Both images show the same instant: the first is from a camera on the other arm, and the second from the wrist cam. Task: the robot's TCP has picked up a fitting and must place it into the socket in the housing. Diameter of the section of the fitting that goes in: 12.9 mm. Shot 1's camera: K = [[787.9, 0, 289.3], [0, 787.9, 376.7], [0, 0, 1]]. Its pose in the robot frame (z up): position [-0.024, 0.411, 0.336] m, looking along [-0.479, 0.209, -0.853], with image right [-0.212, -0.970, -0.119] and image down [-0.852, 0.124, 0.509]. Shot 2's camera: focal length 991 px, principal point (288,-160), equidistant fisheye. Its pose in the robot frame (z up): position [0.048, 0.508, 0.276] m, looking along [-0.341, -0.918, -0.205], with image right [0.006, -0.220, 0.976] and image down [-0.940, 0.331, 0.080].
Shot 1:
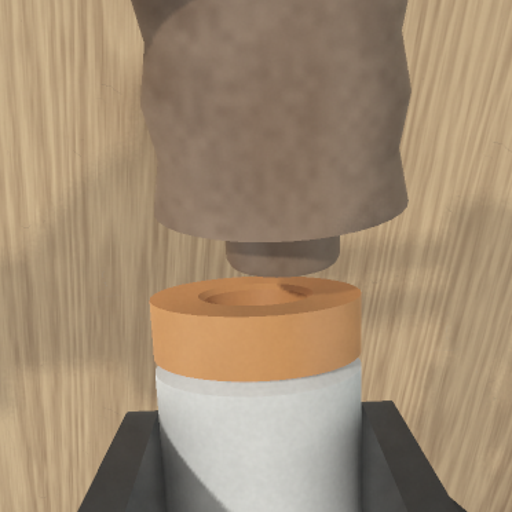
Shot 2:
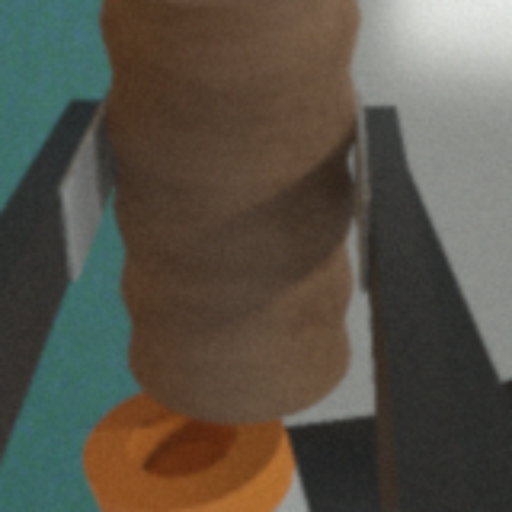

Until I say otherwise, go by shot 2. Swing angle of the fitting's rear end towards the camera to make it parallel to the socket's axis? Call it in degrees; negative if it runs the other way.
-5
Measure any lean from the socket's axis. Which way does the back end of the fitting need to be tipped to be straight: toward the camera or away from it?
The back end needs to be tipped away from the camera.
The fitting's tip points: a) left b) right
a
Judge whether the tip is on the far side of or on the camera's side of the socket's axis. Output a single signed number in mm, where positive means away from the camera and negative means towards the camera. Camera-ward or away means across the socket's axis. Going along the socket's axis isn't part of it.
+0.6
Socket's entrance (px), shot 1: (255,293)
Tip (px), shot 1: (283,258)
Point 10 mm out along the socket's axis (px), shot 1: (252,213)
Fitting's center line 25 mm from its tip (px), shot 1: (272,17)
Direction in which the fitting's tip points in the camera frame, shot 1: [0.04, 0.88, 0.47]
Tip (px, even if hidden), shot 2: (240,387)
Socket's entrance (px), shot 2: (181,440)
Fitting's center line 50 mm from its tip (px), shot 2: (230,30)
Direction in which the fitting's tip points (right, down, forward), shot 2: [0.00, 0.98, 0.17]
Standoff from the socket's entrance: 5.7 mm
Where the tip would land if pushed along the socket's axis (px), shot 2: (249,418)
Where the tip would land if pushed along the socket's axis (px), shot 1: (284,307)
